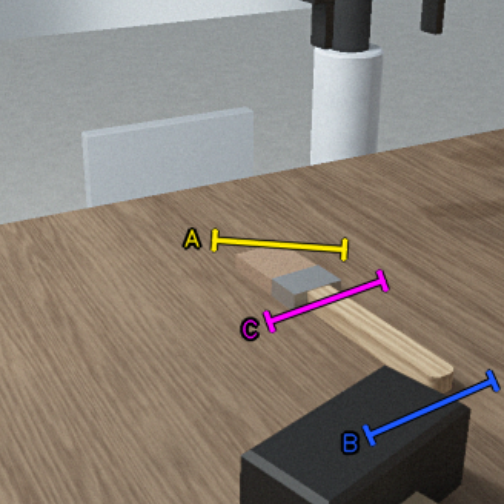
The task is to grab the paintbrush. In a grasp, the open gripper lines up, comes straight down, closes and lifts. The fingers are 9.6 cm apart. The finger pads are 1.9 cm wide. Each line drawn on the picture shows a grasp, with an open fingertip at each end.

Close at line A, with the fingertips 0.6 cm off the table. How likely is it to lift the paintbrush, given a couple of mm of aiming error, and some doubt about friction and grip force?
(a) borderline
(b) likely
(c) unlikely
c
